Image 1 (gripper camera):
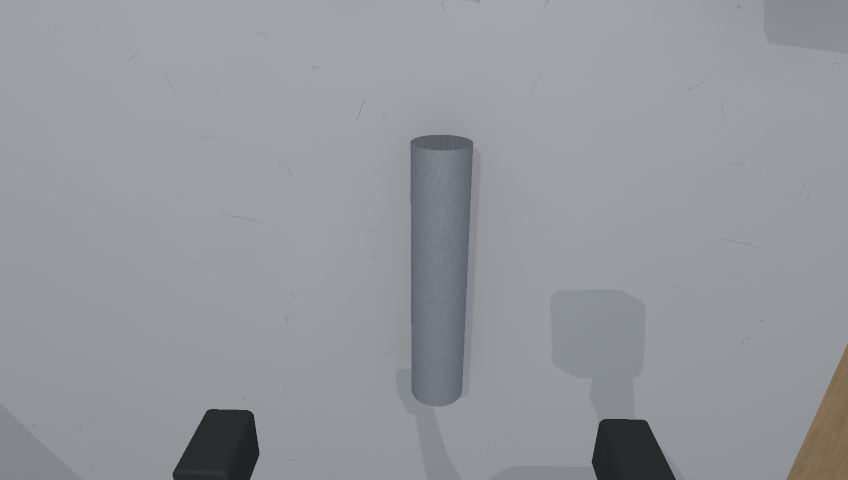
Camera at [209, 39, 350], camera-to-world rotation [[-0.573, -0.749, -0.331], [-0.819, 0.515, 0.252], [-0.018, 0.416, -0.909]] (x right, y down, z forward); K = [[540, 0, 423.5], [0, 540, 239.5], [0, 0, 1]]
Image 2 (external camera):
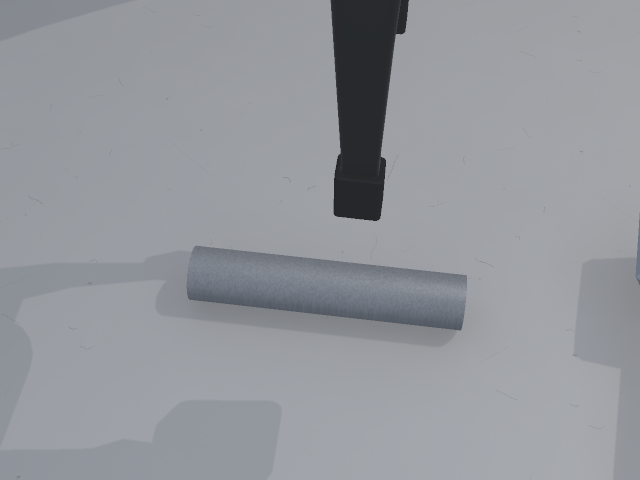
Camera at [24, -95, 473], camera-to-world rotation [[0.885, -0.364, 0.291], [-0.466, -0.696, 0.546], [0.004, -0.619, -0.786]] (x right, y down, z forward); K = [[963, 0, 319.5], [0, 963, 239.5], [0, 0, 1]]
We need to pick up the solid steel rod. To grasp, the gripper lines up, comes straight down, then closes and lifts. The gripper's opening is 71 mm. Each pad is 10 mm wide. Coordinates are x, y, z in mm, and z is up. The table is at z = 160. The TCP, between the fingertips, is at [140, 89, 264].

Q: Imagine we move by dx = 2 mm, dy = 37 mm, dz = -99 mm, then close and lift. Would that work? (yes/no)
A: no

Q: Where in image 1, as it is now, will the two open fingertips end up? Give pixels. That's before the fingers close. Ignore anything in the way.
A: [258, 284] and [439, 288]

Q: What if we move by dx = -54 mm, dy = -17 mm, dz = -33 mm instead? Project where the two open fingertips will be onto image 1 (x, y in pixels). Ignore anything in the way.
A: [458, 442] and [703, 448]

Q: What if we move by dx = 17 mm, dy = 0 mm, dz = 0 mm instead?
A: [200, 380] and [555, 388]

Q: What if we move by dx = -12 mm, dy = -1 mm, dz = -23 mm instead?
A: [319, 395] and [596, 402]
